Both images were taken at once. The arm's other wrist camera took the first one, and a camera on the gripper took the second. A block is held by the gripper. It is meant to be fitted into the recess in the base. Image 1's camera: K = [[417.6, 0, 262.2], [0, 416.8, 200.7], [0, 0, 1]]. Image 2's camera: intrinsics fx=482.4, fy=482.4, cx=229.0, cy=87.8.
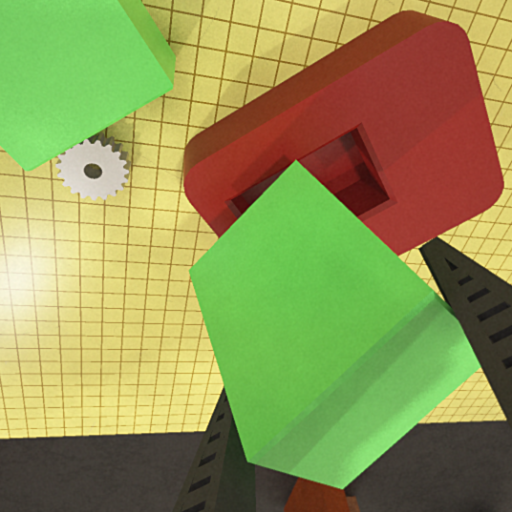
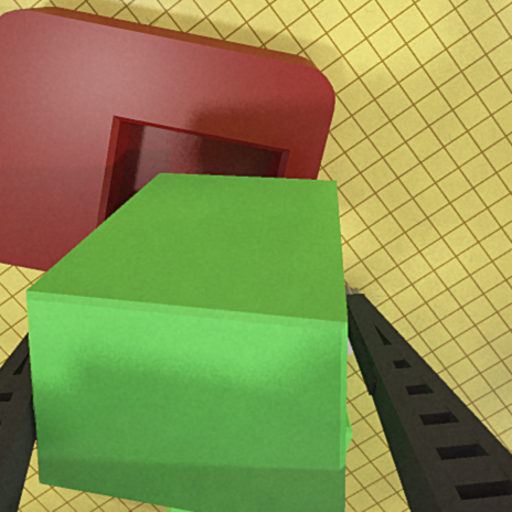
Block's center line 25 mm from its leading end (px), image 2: [230, 274]
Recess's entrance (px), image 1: [314, 202]
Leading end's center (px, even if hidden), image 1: [273, 240]
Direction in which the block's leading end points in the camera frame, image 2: [0.19, -0.12, 0.97]
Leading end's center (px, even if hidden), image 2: [246, 233]
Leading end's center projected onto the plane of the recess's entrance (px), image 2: [245, 213]
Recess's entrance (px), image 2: [190, 191]
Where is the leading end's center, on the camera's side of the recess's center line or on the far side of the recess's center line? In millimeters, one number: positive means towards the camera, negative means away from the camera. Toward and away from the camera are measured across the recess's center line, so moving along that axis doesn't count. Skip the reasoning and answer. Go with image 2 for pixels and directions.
-5.6
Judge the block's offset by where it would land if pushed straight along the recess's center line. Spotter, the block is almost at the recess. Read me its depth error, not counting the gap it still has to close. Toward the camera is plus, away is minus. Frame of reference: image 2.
-5.6 mm
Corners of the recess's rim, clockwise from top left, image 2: [118, 122], [282, 154], [259, 257], [102, 226]
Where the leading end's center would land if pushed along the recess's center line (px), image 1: [267, 219]
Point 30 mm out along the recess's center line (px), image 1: [337, 249]
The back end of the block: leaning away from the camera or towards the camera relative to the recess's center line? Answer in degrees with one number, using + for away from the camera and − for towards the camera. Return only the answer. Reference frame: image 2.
-3.5
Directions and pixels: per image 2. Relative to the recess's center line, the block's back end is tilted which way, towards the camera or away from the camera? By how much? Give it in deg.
Towards, 3.5 degrees
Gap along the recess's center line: 14.0 mm
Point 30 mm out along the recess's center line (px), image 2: [179, 237]
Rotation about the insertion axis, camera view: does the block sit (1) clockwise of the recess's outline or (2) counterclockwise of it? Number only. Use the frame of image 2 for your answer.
2
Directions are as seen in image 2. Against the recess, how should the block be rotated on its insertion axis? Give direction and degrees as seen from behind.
Clockwise 12.6°
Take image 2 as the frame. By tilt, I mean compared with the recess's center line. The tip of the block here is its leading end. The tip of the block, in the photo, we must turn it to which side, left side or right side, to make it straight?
left
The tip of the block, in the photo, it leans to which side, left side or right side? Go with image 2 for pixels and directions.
right
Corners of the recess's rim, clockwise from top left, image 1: [231, 202], [358, 129], [392, 201], [277, 263]
